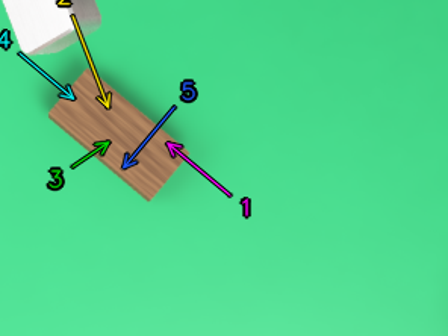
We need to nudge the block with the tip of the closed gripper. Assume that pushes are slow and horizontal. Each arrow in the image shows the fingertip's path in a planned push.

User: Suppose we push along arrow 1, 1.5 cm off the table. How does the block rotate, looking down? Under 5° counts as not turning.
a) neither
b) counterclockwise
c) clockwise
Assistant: b
